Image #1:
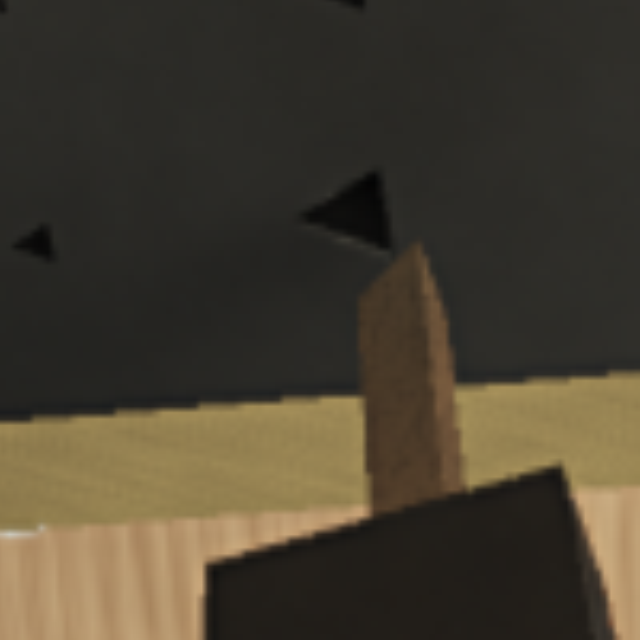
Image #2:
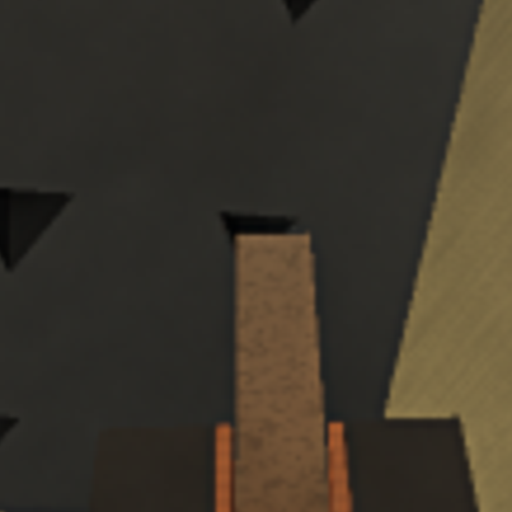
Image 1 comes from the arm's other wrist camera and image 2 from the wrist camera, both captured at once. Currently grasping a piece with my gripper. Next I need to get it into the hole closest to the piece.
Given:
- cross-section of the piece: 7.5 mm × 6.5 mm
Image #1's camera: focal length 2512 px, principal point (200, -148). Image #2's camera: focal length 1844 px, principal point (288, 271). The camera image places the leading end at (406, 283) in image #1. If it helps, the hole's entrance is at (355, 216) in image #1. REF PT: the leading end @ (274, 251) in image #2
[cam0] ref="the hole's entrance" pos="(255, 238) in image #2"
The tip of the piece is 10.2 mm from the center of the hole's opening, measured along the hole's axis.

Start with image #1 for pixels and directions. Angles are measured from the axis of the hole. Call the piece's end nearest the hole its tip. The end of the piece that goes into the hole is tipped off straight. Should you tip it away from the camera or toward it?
toward
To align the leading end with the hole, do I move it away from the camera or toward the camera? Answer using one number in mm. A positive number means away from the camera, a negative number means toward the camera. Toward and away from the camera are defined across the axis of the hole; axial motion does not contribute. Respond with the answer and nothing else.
0
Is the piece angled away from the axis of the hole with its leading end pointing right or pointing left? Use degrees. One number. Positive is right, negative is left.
-3
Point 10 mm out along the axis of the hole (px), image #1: (352, 284)
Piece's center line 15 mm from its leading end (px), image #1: (415, 379)
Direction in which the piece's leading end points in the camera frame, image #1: [0.03, -0.33, 0.94]
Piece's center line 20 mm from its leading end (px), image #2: (277, 346)
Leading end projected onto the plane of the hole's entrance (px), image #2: (263, 202)
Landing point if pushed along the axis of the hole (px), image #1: (407, 213)
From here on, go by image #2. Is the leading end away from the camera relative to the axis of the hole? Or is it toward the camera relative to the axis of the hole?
Toward
